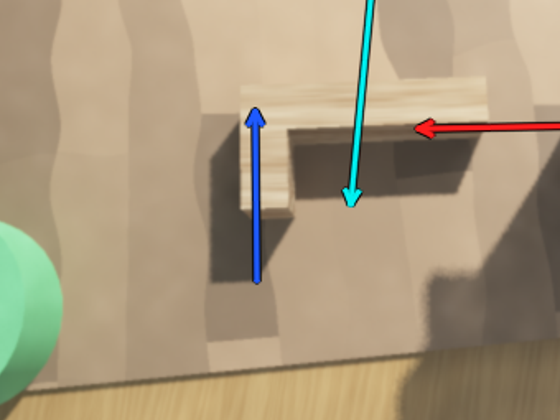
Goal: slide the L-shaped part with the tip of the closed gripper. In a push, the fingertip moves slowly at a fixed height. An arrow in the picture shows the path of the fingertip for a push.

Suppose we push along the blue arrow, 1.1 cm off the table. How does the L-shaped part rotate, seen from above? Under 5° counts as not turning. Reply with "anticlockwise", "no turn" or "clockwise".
clockwise
